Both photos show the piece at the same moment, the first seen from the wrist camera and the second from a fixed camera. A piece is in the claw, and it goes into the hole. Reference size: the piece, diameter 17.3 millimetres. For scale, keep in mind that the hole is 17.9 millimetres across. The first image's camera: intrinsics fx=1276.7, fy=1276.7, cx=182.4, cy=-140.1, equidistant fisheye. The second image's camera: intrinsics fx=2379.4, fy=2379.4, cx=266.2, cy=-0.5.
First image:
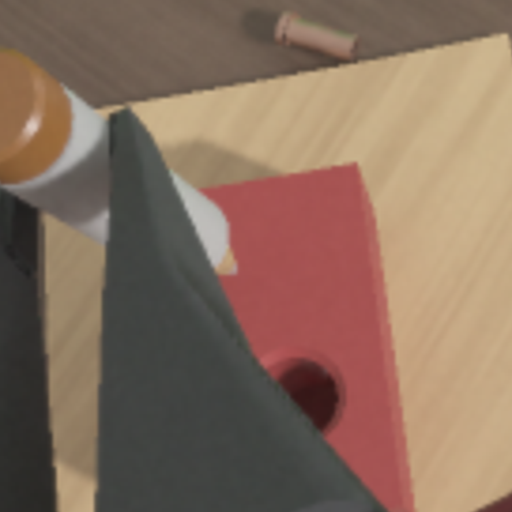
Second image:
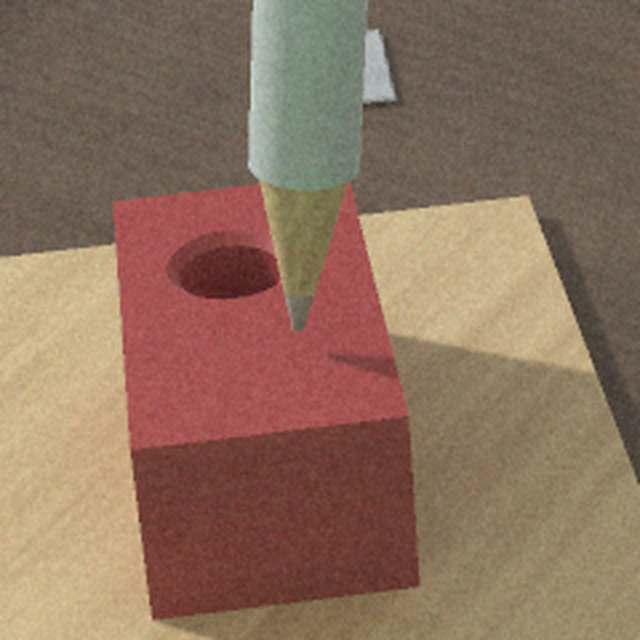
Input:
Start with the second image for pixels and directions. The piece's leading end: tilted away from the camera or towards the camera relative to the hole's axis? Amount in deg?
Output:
Towards, 4°
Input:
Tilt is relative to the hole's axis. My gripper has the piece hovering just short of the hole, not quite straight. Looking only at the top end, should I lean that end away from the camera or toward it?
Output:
Toward the camera.
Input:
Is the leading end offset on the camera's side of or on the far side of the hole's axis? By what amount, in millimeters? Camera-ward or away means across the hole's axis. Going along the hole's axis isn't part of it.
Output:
Camera's side, 27.6 mm
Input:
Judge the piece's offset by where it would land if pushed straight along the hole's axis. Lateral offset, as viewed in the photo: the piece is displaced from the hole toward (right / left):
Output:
Right
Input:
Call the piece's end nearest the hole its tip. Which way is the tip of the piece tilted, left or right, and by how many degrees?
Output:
Left, 6 degrees
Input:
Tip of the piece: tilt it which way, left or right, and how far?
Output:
6° to the right
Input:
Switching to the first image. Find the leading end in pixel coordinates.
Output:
[233, 270]
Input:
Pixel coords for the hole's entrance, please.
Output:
[292, 397]
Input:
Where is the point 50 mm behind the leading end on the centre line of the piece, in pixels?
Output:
[142, 211]
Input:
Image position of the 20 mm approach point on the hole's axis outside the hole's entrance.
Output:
[274, 378]
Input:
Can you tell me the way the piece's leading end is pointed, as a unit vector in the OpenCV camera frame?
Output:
[0.35, 0.49, 0.80]
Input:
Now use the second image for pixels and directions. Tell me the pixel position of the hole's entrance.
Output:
[230, 263]
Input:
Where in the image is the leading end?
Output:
[298, 329]
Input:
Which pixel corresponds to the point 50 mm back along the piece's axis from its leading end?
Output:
[308, 41]
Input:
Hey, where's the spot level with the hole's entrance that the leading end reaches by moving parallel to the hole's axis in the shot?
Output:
[299, 349]
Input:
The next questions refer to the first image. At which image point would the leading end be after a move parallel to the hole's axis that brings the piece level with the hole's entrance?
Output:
[237, 275]
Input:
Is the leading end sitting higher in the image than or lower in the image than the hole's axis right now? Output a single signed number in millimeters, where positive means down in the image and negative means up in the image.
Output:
-27.3
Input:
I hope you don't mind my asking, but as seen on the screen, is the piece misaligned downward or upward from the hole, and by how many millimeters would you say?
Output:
Upward, 27.3 mm
